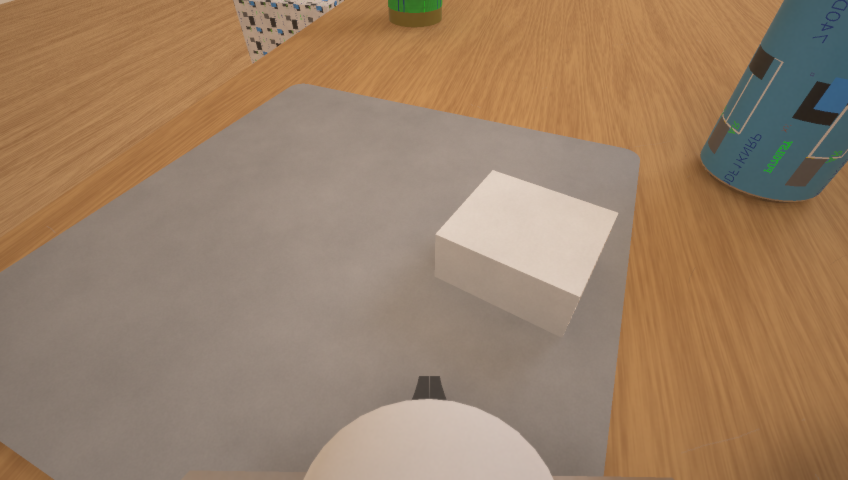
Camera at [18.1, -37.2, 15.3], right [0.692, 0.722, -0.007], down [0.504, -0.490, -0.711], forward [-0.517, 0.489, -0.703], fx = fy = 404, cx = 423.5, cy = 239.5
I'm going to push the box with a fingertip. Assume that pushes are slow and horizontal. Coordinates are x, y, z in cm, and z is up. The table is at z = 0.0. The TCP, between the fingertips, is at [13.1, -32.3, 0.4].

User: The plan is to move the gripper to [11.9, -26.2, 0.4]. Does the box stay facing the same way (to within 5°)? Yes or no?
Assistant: Yes

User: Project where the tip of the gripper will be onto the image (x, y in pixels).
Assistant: [503, 284]

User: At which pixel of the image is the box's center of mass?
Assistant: [524, 245]

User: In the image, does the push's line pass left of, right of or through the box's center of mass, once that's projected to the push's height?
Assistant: Through it
